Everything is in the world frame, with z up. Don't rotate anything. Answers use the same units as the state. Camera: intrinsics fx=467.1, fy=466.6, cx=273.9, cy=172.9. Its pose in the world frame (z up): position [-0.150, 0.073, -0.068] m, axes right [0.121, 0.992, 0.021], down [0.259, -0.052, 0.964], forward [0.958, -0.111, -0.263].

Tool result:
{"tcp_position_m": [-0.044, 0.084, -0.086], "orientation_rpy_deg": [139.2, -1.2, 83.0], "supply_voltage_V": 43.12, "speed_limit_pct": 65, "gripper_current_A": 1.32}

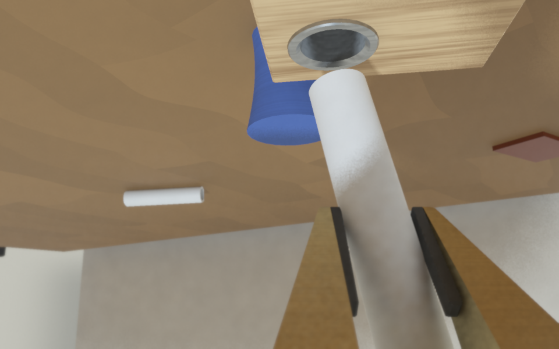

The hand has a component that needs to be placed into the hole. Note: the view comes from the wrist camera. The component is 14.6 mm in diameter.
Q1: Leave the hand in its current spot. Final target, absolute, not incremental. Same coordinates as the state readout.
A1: [-0.044, 0.084, -0.086]
